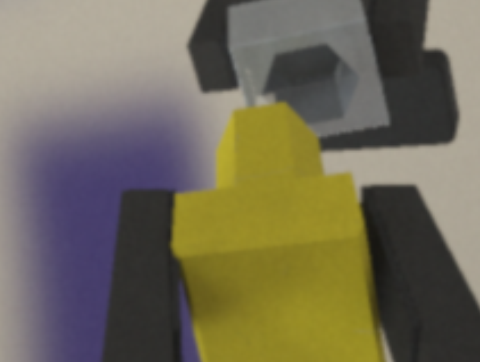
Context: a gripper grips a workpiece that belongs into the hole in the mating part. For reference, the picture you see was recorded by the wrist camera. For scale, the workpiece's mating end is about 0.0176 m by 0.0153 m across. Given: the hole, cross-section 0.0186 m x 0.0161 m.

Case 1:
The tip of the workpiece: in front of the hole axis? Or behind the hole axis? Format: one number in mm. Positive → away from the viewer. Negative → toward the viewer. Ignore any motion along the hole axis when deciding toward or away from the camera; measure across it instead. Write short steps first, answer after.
Leading end at (266, 139), hole at (310, 86)
Gap along the axis ≈ 12.0 mm
Pushed straight in, it lands at (263, 102)
Its miss has a component of 12.6 px away from the viewer
Scale that way ≈ 4.65 px/mm
Offset = 12.6 / 4.65 = 2.7 mm
So: 2.7
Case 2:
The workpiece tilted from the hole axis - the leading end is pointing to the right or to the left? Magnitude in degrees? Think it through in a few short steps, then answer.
Leading end at (266, 139)
30 mm back along its center line: (277, 260)
If it were straight, that would be at (274, 260)
The difference has a component of 3.2 px to the right
At about 7.06 px/mm, that's 3.2 / 7.06 = 0.5 mm
Its tail end leans asin(0.5 / 30) = 1° that way, so its leading end points to the left
So: Left, 1°
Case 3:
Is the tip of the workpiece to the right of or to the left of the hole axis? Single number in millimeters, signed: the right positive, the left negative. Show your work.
Leading end at (266, 139), hole at (310, 86)
Gap along the axis ≈ 12.0 mm
Pushed straight in, it lands at (263, 102)
Its miss has a component of 47.8 px to the left
Scale that way ≈ 5.43 px/mm
Offset = 47.8 / 5.43 = 8.8 mm
So: -8.8
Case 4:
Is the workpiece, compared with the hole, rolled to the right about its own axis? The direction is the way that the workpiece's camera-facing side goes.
Yes
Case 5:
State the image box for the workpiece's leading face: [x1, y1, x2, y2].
[224, 105, 307, 172]
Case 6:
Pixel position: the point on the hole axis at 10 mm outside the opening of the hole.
(314, 116)
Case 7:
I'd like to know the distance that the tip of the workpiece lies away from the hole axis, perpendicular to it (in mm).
9.2 mm
